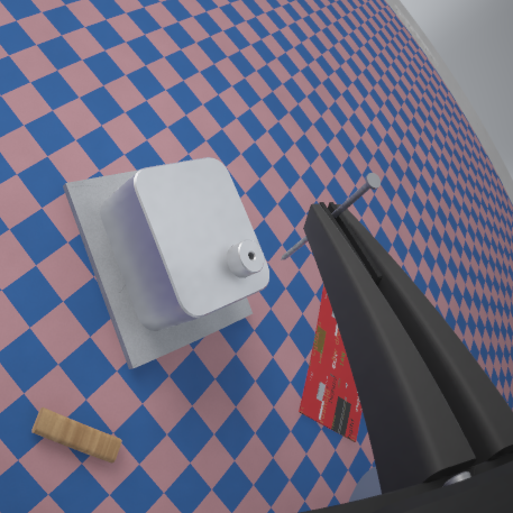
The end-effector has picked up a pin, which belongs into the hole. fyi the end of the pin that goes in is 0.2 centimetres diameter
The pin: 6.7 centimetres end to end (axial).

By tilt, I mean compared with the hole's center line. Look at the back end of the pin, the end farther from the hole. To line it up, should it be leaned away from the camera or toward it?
Away

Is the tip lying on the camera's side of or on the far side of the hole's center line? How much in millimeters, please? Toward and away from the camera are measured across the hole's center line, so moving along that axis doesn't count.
far side, 0.1 mm

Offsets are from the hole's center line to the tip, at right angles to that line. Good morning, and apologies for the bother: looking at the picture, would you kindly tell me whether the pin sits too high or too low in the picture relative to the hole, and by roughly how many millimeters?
Too low, by 6.0 mm

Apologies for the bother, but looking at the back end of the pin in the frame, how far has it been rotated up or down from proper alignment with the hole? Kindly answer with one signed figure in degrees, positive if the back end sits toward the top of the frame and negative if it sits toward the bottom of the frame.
+8°

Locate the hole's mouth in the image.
[251, 255]

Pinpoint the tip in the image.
[281, 259]

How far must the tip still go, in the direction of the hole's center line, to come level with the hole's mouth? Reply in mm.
13.1 mm

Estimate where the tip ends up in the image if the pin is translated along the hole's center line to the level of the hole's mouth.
[257, 269]

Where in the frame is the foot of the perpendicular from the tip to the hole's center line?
[274, 245]

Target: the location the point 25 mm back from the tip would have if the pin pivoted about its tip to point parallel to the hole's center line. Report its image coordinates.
[331, 237]
